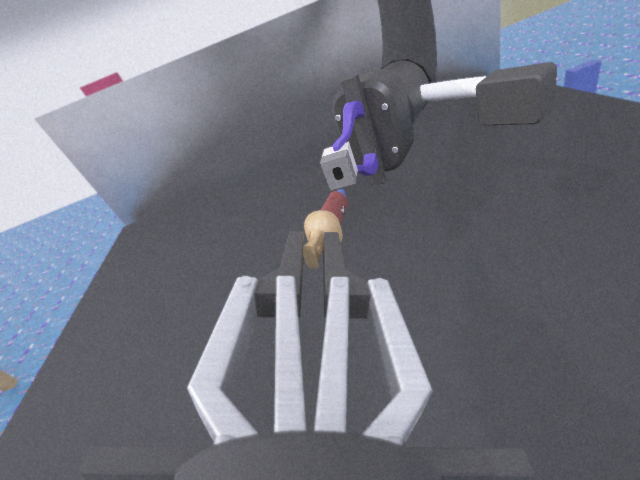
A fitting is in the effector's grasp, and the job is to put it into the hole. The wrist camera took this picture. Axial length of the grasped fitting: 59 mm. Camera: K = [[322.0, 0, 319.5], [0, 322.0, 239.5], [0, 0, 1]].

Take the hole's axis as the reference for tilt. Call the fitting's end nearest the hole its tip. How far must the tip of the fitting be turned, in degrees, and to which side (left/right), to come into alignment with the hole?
9 degrees, left

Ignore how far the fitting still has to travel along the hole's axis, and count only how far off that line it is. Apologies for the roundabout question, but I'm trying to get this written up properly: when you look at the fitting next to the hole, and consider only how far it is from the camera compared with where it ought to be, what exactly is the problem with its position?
It's too close to the camera

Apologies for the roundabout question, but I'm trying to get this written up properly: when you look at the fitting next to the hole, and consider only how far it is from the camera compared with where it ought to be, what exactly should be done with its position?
Move it farther from the camera

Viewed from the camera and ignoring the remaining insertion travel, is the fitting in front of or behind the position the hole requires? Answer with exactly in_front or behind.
in_front

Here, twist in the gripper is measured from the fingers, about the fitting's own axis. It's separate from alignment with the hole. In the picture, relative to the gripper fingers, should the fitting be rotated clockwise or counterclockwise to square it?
It should be rotated clockwise.

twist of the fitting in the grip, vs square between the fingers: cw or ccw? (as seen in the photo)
ccw

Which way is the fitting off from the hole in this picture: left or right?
right
